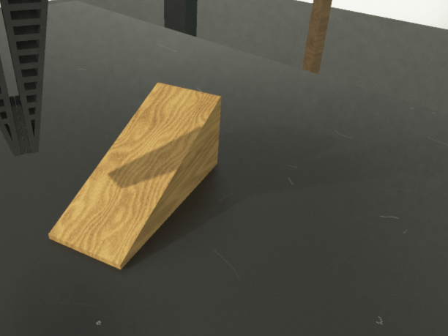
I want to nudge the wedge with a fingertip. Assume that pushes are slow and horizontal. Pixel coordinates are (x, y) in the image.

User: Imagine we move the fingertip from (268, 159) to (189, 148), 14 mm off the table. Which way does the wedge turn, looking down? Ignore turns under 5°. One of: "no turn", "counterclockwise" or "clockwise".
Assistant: counterclockwise
